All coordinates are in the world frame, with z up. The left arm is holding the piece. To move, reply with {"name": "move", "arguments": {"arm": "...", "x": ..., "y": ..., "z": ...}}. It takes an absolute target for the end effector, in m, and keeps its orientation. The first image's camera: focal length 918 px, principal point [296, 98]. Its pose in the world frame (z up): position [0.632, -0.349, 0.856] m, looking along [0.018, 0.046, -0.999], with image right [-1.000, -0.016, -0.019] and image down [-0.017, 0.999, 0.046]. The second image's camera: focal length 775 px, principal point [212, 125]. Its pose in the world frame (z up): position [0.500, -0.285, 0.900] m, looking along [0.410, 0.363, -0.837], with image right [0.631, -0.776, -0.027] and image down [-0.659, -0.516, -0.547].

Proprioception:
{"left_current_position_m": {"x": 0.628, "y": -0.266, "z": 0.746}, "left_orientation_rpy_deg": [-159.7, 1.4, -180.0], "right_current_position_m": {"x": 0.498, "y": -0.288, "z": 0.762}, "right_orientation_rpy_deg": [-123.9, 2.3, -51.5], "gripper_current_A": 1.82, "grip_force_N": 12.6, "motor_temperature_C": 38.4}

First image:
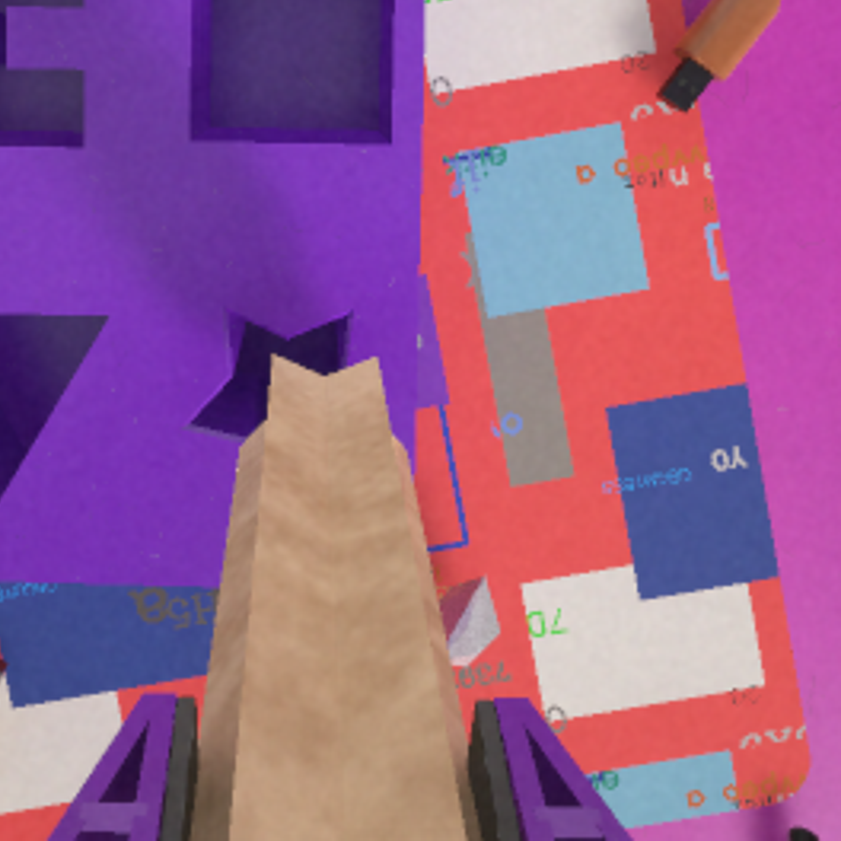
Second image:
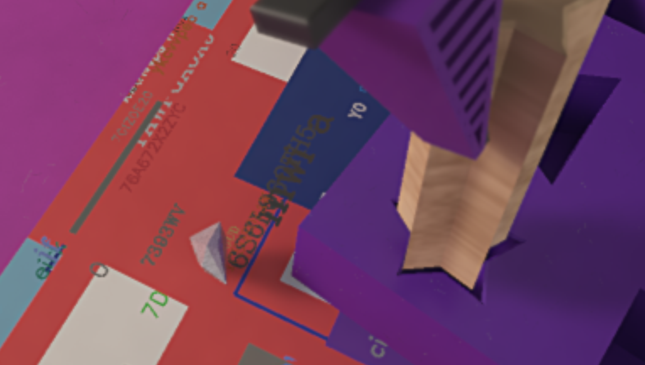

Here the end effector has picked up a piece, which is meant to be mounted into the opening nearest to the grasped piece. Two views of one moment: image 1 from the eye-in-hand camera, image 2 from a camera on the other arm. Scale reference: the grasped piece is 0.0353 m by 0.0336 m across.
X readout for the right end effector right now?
0.498
